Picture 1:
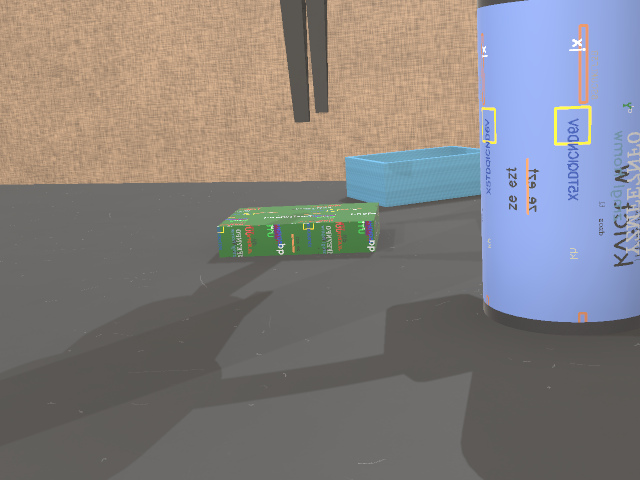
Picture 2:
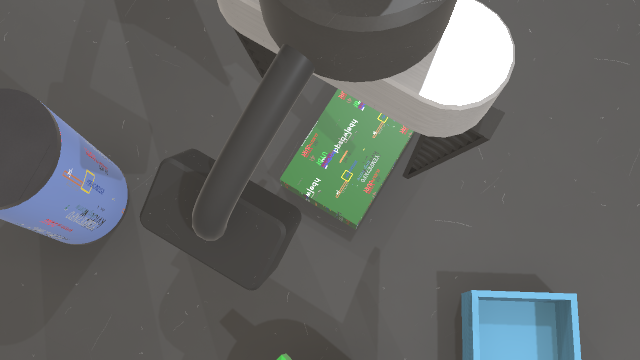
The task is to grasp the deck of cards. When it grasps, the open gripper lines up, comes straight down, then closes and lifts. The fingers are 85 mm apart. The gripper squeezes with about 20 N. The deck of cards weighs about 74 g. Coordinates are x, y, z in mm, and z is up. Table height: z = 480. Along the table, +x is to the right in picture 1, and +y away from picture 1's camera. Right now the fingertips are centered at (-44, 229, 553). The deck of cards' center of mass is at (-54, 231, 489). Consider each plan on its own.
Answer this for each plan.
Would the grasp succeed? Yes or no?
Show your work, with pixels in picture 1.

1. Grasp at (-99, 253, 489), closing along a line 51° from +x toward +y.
Open fingertips: (177, 238) and (278, 213)
Their height above the table: 9 mm
Way in: clear.
The fingers overlap it by 8 mm from their tips.
They meet a corner or a slope.
That's too steep for friction to hold.
Answer: No

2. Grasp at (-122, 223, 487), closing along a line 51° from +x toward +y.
Open fingertips: (126, 256) and (238, 227)
Their height above the table: 7 mm
Way in: a finger hits the deck of cards at (245, 210).
Answer: No
